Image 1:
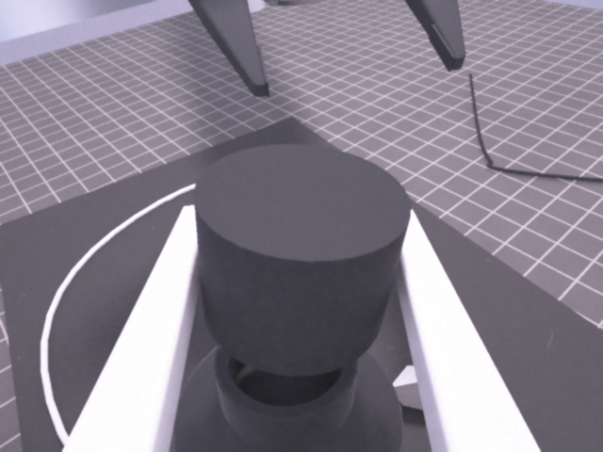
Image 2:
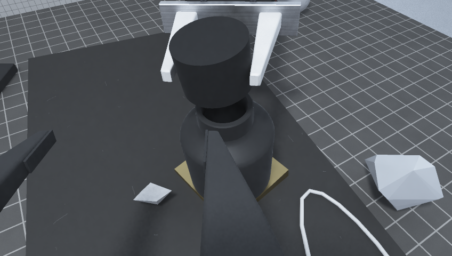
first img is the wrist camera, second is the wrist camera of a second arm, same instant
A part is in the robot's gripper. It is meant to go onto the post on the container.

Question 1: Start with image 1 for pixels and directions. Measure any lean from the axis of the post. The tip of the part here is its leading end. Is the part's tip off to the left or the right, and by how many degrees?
The left, 5°
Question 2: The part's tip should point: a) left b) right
b
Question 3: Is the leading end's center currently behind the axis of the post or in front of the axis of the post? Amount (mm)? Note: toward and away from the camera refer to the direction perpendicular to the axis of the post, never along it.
0.1 mm behind
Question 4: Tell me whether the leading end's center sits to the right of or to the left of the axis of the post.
Right
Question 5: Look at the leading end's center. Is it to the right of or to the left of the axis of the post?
Right
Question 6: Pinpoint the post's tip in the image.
(286, 352)
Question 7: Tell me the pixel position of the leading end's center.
(293, 300)
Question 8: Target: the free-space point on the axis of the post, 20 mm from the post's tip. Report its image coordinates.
(283, 298)
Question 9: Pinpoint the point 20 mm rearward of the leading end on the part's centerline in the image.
(299, 233)
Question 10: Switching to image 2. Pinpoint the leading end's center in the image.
(218, 82)
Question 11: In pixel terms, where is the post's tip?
(224, 104)
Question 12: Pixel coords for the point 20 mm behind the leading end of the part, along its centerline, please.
(212, 55)
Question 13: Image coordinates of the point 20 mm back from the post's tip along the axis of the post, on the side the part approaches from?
(221, 81)
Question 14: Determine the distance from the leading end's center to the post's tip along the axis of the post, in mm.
19.4
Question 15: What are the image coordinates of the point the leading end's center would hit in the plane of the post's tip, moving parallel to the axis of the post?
(220, 104)
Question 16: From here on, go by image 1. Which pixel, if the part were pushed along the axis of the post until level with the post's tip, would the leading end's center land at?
(294, 351)
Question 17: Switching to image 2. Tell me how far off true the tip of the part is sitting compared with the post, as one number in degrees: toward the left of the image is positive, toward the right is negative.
-5°
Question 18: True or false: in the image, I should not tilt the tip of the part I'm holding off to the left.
False
